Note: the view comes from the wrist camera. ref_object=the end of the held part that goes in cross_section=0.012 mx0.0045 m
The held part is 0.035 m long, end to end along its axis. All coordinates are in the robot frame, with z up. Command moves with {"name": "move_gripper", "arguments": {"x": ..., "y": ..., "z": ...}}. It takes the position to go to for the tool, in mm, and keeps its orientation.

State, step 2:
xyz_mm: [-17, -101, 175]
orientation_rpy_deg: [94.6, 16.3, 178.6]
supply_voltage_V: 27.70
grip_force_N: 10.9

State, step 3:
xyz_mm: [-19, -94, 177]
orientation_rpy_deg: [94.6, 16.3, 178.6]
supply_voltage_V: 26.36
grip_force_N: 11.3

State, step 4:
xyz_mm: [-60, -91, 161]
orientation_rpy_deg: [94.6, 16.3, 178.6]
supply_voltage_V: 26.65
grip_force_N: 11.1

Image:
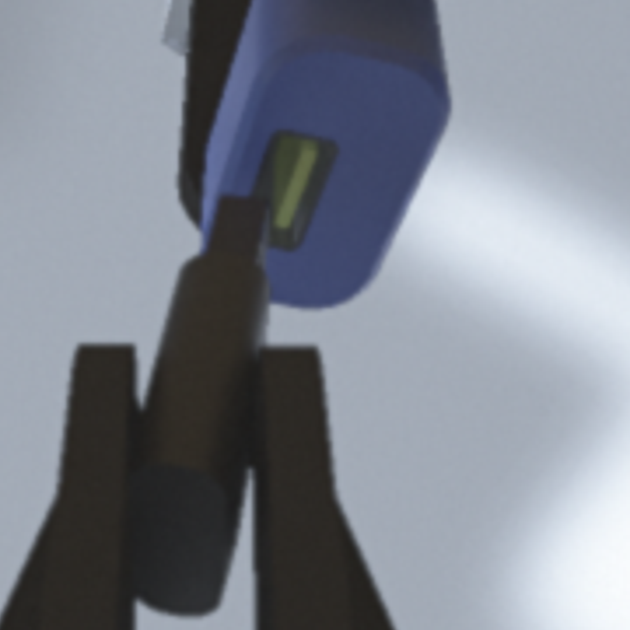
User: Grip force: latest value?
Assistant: 11.1 N
